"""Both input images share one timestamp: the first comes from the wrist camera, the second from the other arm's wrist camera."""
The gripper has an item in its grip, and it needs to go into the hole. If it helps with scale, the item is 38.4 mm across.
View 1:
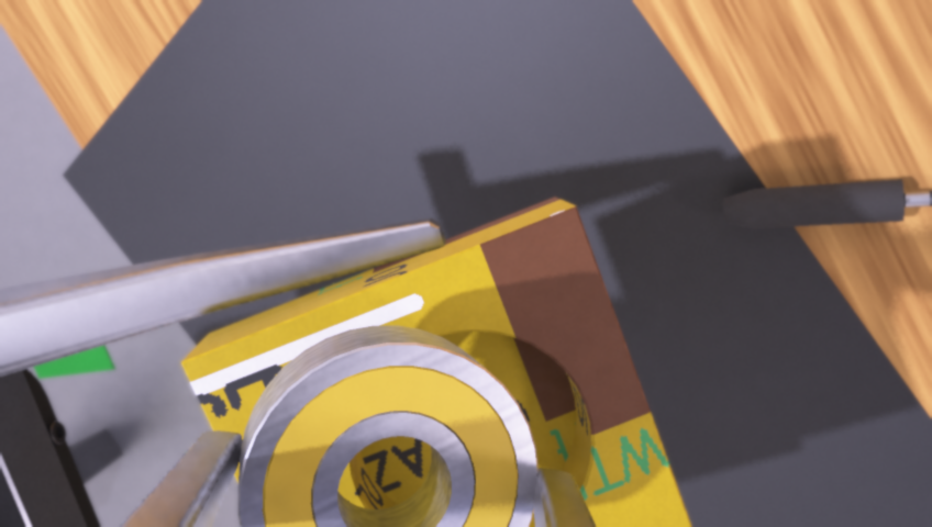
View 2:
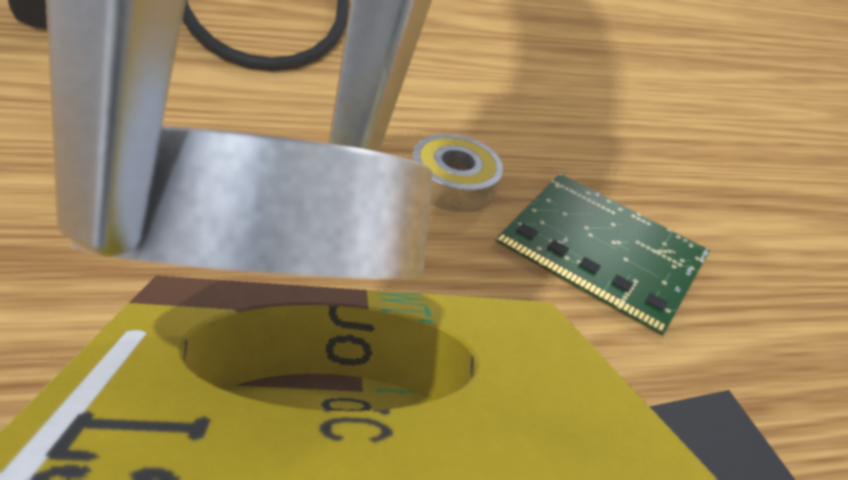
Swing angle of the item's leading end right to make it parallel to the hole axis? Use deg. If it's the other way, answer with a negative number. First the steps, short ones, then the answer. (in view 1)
Leading end at (381, 459)
10 mm back along its center line: (392, 485)
If it were straight, that would be at (378, 490)
The difference has a component of 14.6 px right
At about 7.83 px/mm, that's 14.6 / 7.83 = 1.9 mm
Its back end leans asin(1.9 / 10) = 11° that way, so its leading end points left
Answer: 11

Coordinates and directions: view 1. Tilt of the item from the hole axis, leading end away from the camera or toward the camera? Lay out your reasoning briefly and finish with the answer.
Leading end at (381, 459)
10 mm back along its center line: (392, 485)
If it were straight, that would be at (378, 490)
The difference has a component of 3.2 px toward the camera
At about 7.31 px/mm, that's 3.2 / 7.31 = 0.4 mm
Its back end leans asin(0.4 / 10) = 2° that way, so its leading end points away from the camera
Answer: Away

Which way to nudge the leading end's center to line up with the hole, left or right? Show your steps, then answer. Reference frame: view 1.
Leading end at (381, 459), hole at (472, 449)
Gap along the axis ≈ 14.2 mm
Pushed straight in, it lands at (383, 423)
Its miss has a component of 86.9 px left
Scale that way ≈ 6.28 px/mm
Offset = 86.9 / 6.28 = 13.8 mm
Answer: Right

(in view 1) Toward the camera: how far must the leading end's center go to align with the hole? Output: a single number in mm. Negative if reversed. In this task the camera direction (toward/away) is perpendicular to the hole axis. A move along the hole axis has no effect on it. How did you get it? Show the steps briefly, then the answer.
View 1: leading end at (381, 459), hole at (472, 449)
View 2: leading end at (256, 259), hole at (333, 346)
Let g be the gap along the axis, d the offset away from view 1's camera, and s the offset to the right in view 1
s ≈ -13.8 mm
In view 1 it looks -1.4 mm out along the axis: 0.39 g + 0.91 d + 0.12 s = -1.4
In view 2 it looks 9.2 mm out along the axis: 0.94 g - 0.1 d + 0.34 s = 9.2
Solving: g = 14.2 mm, d = -5.8 mm
Answer: -5.8
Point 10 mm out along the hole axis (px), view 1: (478, 476)
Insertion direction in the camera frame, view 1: [-0.07, -0.16, 0.98]
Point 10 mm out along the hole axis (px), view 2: (338, 274)
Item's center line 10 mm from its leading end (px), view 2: (264, 172)
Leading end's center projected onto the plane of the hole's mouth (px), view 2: (249, 375)
